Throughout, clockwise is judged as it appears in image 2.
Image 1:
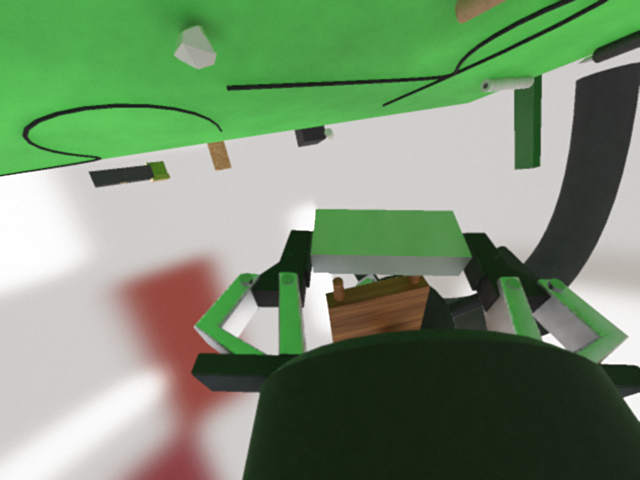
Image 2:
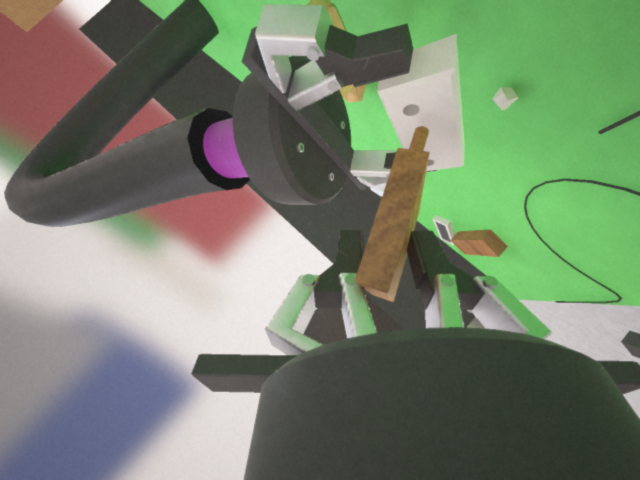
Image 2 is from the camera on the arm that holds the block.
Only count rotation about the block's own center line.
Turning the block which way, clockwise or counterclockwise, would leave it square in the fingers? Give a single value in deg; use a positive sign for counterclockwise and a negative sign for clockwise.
-14
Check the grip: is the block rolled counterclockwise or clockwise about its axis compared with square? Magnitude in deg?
counterclockwise, 14 degrees
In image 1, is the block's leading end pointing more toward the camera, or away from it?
toward
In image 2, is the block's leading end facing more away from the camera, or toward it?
away
